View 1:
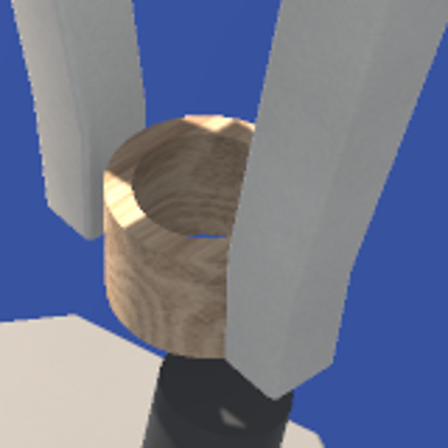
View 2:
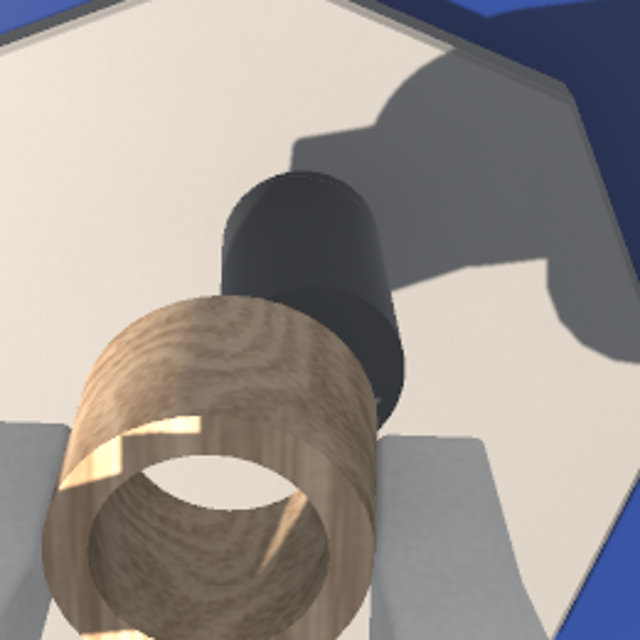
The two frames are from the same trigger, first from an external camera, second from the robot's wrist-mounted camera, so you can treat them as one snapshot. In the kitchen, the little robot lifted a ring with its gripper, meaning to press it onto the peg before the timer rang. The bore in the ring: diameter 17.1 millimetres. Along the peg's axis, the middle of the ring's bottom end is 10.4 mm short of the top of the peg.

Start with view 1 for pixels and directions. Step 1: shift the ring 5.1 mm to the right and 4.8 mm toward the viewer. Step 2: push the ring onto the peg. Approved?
Not yet. Swing the ring's rear end 9 deg to the right and 4 deg away from the viewer, pivoting on its leading end. Then make that move, and slide it straight on.
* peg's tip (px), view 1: (226, 385)
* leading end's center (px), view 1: (205, 285)
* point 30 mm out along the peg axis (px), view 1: (272, 202)
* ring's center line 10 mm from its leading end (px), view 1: (206, 225)
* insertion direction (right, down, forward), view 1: [-0.06, 0.80, 0.60]
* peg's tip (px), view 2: (312, 373)
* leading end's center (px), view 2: (229, 421)
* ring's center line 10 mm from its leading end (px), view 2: (218, 498)
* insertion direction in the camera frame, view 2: [-0.15, -0.25, 0.96]
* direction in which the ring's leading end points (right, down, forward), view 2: [-0.06, -0.38, 0.92]
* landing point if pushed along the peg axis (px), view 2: (230, 367)
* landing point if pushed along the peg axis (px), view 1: (191, 347)
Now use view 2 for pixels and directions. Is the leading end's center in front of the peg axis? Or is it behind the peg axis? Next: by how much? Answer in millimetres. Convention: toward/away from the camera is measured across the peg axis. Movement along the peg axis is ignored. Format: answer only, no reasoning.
1.0 mm in front
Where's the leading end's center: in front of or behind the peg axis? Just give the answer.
in front
